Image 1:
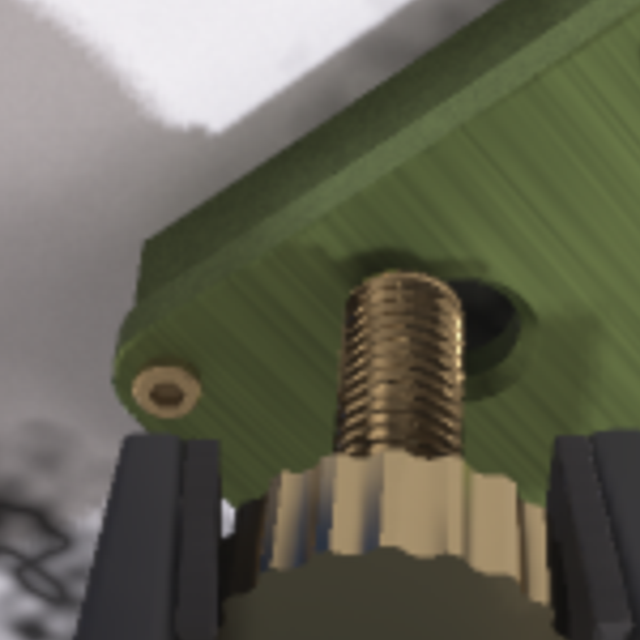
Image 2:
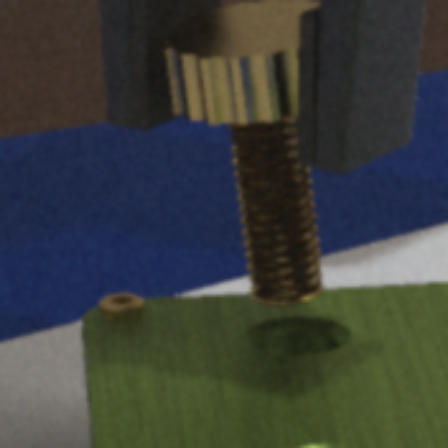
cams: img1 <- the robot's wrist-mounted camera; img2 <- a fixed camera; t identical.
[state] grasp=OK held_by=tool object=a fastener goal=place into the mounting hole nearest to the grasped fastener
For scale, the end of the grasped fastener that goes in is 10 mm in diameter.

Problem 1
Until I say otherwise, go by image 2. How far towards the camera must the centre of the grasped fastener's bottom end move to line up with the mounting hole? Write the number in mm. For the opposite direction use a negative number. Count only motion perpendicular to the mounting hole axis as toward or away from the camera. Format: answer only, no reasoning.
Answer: 7.4

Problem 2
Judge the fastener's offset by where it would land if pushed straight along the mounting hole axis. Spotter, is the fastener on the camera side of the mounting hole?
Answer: No

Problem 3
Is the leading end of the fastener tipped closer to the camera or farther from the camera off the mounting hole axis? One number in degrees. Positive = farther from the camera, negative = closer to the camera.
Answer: 1

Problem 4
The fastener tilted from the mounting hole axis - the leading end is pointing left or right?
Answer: Right

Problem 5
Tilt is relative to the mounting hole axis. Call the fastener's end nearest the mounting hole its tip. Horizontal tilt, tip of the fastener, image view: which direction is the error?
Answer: Right

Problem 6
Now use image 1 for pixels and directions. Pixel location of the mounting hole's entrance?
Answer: [459, 342]

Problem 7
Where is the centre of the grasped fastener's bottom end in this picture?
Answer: [403, 313]

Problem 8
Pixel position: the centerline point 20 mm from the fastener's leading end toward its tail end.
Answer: [396, 489]

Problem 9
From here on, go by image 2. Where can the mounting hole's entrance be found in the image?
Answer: [297, 335]

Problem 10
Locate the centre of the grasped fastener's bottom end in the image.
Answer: [287, 293]

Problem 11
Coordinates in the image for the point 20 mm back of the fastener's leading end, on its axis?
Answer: [269, 149]

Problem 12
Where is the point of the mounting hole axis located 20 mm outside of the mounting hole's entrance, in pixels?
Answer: [294, 188]

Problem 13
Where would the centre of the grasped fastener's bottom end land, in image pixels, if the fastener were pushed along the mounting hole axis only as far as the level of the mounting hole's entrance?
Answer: [288, 315]

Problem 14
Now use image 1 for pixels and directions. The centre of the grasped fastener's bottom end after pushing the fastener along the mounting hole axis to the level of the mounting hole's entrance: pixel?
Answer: [402, 291]
